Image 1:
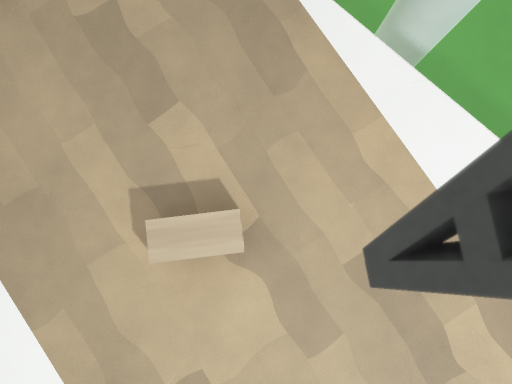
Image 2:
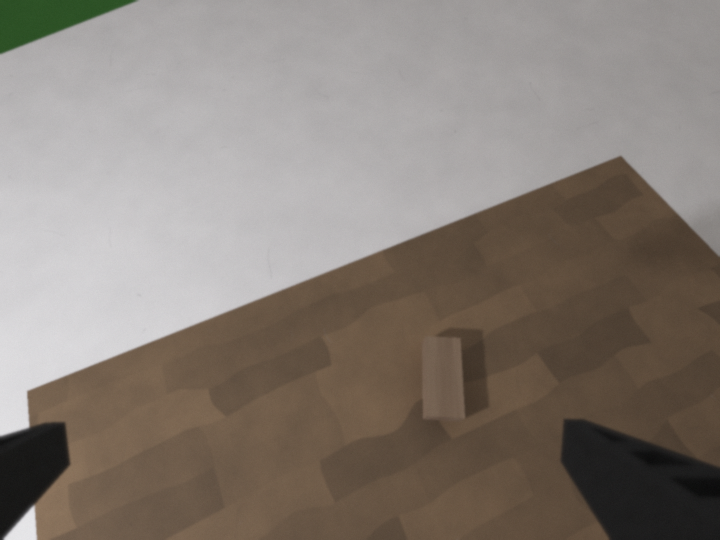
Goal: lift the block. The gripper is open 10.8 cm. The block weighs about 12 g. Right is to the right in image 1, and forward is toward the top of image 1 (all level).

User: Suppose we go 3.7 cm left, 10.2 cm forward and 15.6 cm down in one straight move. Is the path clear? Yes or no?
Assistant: Yes
